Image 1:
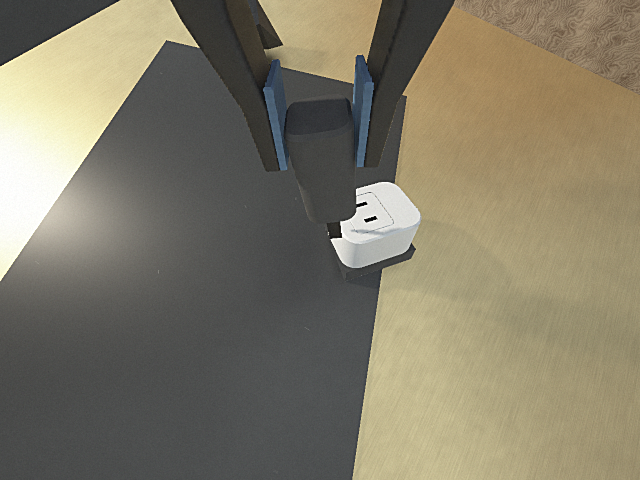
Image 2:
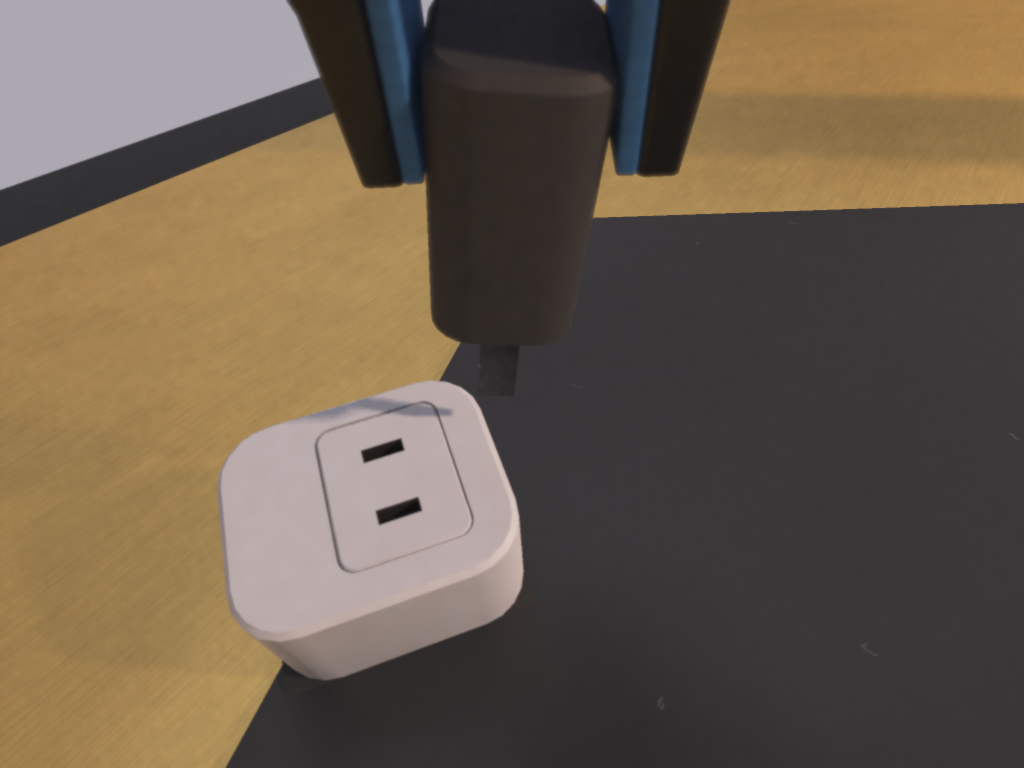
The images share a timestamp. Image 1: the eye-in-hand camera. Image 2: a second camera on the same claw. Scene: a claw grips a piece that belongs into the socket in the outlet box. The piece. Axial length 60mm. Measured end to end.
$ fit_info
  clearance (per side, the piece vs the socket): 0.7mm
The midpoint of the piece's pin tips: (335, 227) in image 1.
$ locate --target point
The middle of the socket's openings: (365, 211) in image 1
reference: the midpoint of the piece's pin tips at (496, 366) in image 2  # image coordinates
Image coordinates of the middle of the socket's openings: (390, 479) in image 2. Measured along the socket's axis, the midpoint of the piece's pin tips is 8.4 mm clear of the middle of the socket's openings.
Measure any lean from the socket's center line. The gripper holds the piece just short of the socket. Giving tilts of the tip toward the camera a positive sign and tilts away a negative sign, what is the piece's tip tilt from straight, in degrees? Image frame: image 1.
-3°

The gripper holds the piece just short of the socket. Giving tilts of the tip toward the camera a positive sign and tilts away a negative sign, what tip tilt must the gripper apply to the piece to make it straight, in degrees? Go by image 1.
+3°

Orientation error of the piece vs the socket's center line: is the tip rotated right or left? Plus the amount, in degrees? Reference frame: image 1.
right, 6 deg

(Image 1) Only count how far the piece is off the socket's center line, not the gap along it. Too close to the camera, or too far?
Too close.

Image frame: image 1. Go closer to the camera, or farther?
Farther.

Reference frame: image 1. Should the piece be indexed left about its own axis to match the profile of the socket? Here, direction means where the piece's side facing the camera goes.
no
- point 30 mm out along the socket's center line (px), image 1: (373, 169)
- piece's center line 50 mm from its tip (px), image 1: (321, 141)
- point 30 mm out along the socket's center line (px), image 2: (349, 379)
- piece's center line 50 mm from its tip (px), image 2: (515, 108)
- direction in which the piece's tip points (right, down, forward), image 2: [-0.07, 0.62, 0.78]
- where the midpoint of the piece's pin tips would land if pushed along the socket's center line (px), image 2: (498, 392)
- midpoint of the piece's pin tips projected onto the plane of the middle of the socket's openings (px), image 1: (335, 237)
